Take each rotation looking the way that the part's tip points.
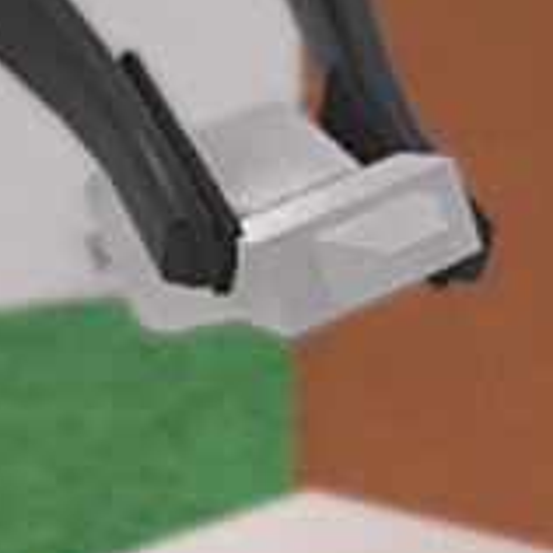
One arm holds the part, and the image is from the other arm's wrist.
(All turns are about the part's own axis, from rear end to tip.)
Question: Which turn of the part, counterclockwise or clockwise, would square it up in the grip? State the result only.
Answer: counterclockwise
